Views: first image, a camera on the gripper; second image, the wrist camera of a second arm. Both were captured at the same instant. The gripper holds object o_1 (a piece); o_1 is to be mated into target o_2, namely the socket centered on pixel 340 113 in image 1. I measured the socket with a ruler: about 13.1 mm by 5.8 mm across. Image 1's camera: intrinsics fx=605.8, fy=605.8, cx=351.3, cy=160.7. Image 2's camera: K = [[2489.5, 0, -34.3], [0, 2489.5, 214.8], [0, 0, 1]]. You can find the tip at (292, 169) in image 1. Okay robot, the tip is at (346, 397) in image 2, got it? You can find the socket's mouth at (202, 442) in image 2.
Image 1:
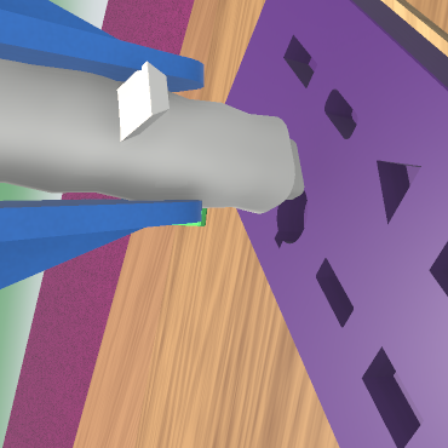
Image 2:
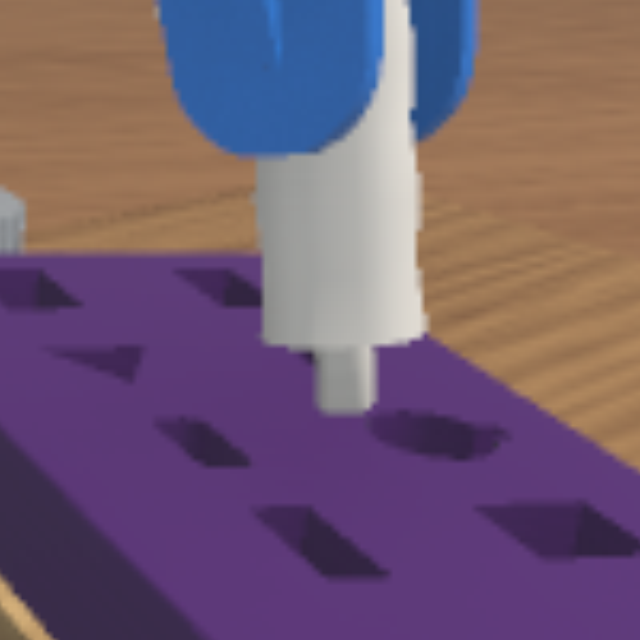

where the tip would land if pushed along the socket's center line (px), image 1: (310, 172)
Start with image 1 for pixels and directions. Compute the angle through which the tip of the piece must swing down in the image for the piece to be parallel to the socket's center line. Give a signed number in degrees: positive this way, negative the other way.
-1.7
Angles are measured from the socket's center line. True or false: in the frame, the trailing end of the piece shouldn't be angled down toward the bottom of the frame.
False
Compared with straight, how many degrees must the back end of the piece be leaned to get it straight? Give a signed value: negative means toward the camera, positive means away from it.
+11.8°
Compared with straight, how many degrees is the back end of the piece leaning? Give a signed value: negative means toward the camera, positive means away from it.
-11.8°
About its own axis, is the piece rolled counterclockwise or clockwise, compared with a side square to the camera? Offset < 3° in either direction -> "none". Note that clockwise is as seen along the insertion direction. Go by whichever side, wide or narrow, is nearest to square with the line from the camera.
counterclockwise
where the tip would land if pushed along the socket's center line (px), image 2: (339, 439)
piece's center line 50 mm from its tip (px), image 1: (36, 124)
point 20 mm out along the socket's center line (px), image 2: (229, 243)
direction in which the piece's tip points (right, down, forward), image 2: [0.07, 0.99, 0.15]
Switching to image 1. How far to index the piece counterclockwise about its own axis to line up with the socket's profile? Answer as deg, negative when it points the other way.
30.2
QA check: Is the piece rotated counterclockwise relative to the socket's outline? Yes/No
No
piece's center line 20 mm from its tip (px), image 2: (337, 195)
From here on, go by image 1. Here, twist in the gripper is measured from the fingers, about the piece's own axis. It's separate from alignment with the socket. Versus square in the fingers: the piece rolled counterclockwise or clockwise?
counterclockwise
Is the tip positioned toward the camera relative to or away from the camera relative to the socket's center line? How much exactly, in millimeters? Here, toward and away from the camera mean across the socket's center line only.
away, 7 mm
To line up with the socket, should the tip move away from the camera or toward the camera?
toward
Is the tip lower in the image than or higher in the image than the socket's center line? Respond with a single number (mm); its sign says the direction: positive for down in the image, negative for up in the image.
13
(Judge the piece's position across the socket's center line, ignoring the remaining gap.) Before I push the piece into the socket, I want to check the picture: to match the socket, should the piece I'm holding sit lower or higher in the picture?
higher
